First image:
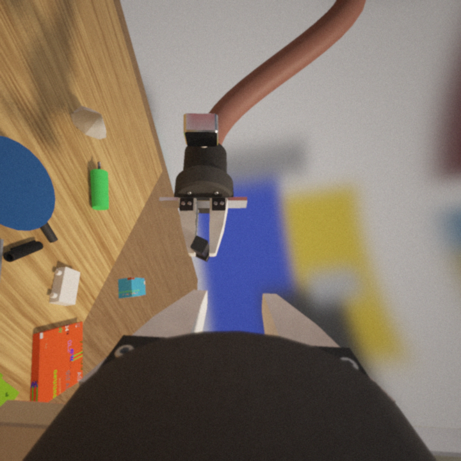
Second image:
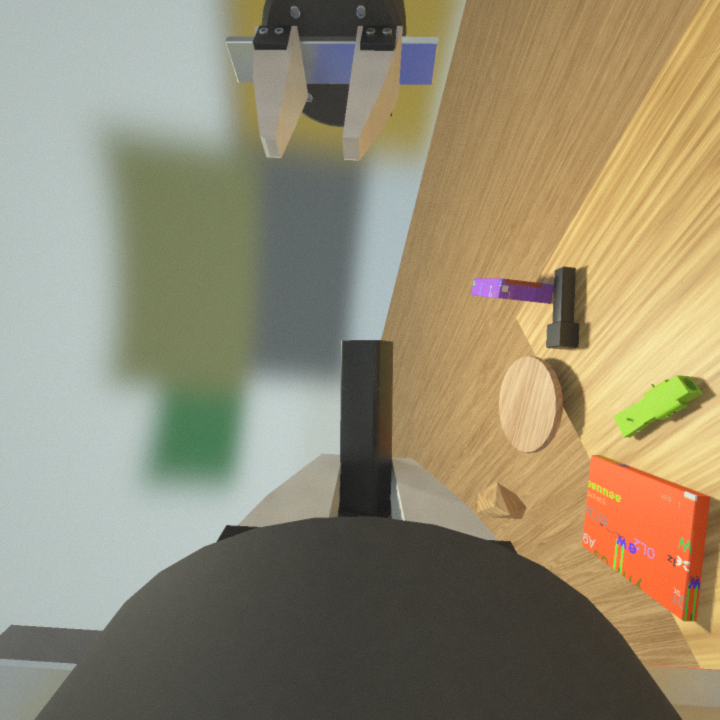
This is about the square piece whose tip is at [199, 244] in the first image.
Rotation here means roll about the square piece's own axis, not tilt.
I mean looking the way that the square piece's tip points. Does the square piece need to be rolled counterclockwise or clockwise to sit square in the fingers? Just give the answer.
Clockwise
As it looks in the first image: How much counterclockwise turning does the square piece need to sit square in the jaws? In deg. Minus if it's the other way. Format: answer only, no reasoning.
26
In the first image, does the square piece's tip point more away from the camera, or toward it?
Toward
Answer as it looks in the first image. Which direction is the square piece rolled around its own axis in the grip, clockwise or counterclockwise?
Clockwise
